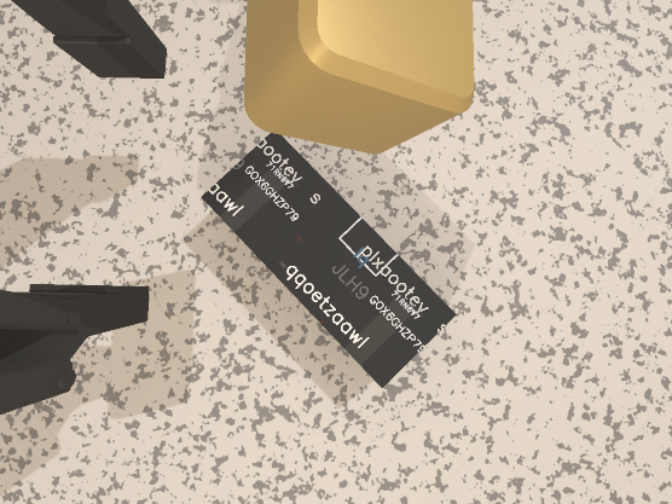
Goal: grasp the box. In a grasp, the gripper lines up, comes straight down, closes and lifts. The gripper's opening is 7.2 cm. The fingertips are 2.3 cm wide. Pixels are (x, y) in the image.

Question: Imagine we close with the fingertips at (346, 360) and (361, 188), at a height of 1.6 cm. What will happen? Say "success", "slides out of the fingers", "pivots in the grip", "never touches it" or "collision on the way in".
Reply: collision on the way in
